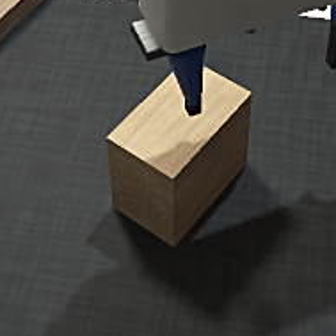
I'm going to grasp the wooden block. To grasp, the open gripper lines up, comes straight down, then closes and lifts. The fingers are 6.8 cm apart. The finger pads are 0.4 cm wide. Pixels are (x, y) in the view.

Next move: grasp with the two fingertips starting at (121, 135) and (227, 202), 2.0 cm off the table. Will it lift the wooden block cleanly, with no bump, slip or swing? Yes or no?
Yes
